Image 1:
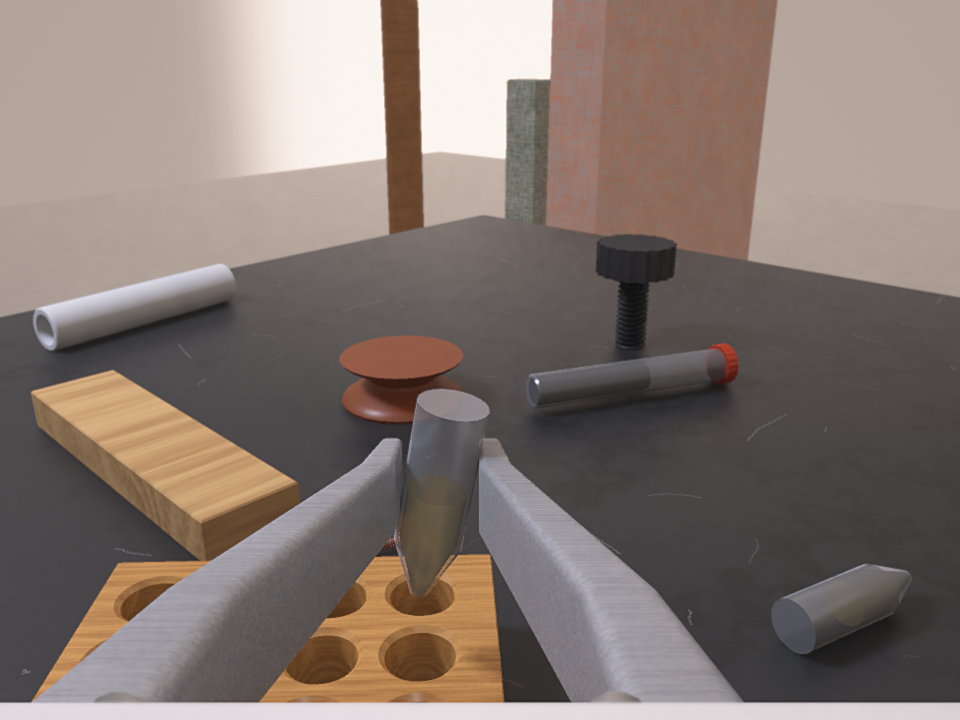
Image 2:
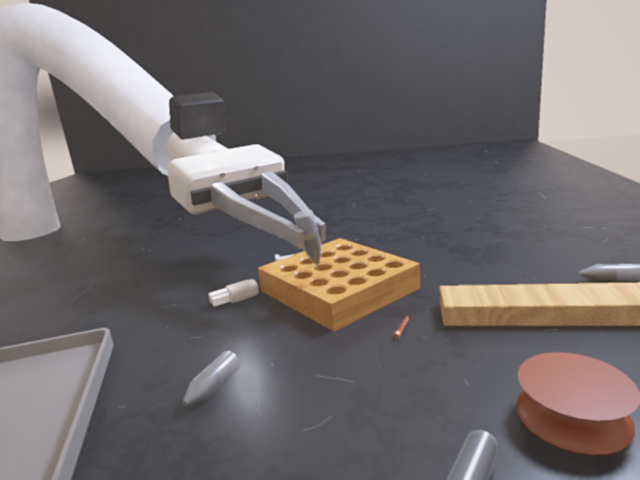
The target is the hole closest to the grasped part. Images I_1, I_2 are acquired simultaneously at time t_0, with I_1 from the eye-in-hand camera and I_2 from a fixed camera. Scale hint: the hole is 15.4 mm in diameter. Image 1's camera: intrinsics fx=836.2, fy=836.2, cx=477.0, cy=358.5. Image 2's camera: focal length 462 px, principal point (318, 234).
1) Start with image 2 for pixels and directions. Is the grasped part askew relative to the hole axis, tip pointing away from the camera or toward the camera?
away
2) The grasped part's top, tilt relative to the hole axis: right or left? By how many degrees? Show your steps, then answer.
Tip at (317, 264)
30 mm back along its center line: (307, 230)
If it were straight, that would be at (313, 227)
The difference has a component of 6.1 px left
At about 1.33 px/mm, that's 6.1 / 1.33 = 4.6 mm
Its top leans asin(4.6 / 30) = 9° that way, so its tip points right
Answer: left, 9°
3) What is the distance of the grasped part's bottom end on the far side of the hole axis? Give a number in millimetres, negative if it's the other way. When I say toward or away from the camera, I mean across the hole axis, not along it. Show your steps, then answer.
Image 2: tip at (317, 264), hole at (318, 281)
Image 1: tip at (418, 592), hole at (420, 651)
Let g be the gap along the axis, d the offset away from image 2's camera, and s the offset to the right in image 2
s ≈ 0.5 mm
In image 2 it looks 12.9 mm out along the axis: 0.91 g + 0.41 d = 12.9
In image 1 it looks 11.8 mm out along the axis: 0.77 g - 0.5 d + 0.4 s = 11.8
Solving: g = 14.5 mm, d = -0.8 mm
Answer: -0.8
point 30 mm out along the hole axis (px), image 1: (416, 531)
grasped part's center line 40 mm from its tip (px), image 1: (450, 422)
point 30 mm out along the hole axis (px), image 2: (314, 245)
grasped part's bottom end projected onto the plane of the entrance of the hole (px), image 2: (319, 281)
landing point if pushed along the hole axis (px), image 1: (420, 648)
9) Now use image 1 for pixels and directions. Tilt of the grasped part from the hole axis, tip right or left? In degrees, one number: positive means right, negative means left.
-10
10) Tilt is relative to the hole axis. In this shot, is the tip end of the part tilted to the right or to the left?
It's tilted to the left.
